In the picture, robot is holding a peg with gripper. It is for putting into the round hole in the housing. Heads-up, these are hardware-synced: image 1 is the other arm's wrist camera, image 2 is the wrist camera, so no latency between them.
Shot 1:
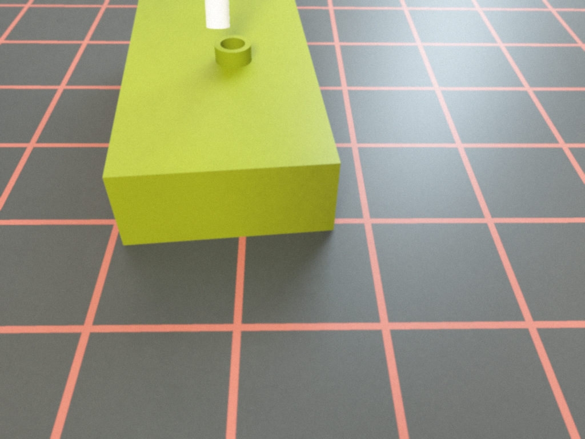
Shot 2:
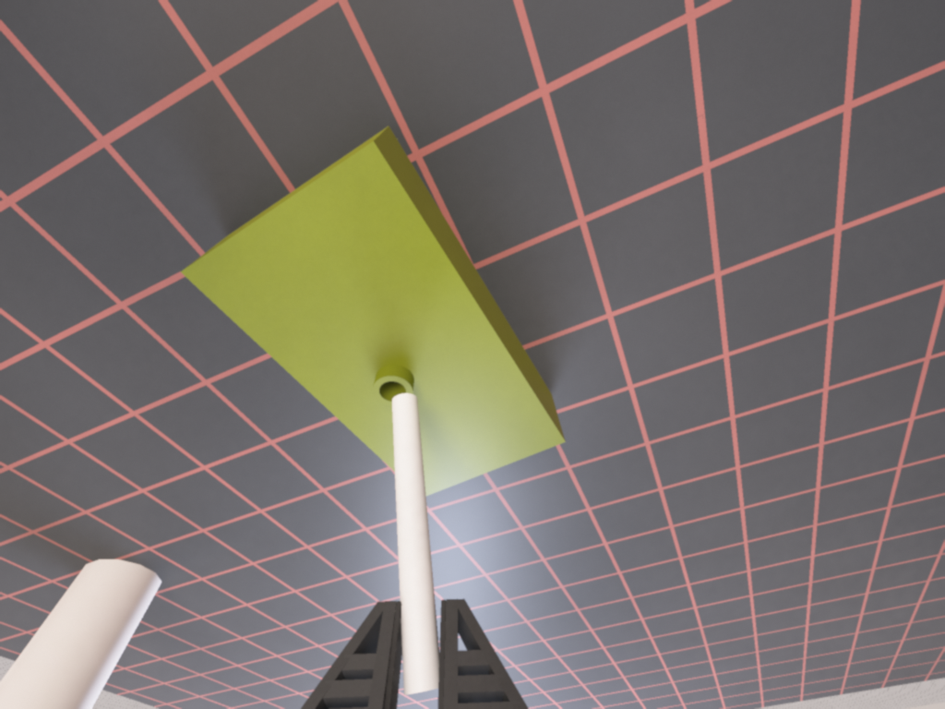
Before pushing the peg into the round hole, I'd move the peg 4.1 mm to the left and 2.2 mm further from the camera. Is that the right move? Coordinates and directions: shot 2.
Not yet. Tilt the peg's back end 11° to the left and 15° nearer to the camera, pivoting on its tip. Then make that move, and slide it straight in.
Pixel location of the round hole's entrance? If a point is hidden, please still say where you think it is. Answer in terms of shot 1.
[232, 43]
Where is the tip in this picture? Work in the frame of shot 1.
[218, 27]
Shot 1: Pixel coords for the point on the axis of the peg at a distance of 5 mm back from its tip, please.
[217, 11]
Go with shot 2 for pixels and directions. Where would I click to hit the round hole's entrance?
[392, 391]
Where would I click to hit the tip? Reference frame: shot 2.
[404, 400]
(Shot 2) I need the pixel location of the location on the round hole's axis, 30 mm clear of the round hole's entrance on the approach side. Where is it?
[378, 468]
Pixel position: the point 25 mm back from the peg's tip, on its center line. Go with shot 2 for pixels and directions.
[409, 480]
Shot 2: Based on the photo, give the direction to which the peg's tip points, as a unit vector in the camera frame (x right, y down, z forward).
[-0.16, -0.78, 0.61]
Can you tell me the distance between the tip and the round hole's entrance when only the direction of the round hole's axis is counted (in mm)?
5.6
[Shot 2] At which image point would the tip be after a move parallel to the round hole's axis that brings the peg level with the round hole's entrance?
[406, 388]
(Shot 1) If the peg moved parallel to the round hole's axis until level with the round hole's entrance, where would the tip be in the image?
[219, 42]
